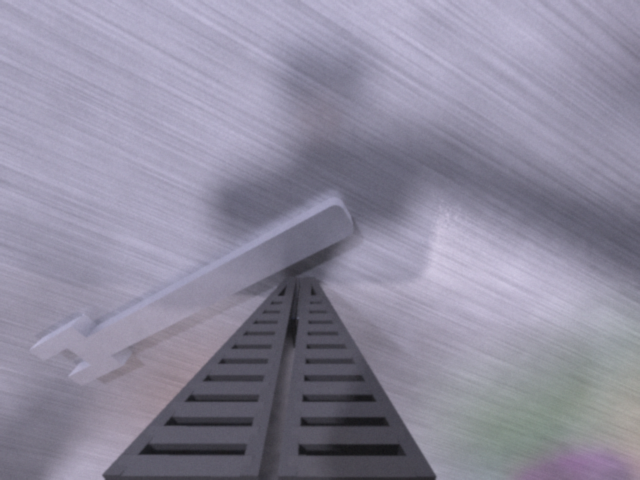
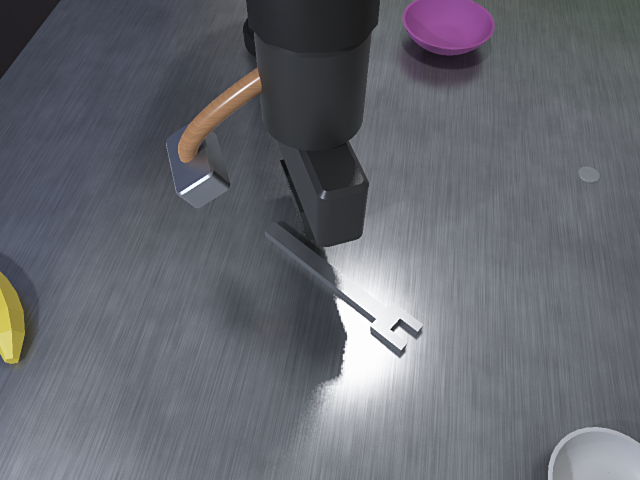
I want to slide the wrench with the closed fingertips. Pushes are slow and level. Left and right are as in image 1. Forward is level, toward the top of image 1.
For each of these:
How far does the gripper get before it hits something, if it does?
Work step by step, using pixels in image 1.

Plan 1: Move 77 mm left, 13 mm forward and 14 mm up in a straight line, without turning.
Path of the gripper's tip: (301, 291) to (89, 287)
Height above the table: 4 mm to 18 mm
After 9 mm, a finger hits the wrench at (261, 279).
Answer: About 9 mm
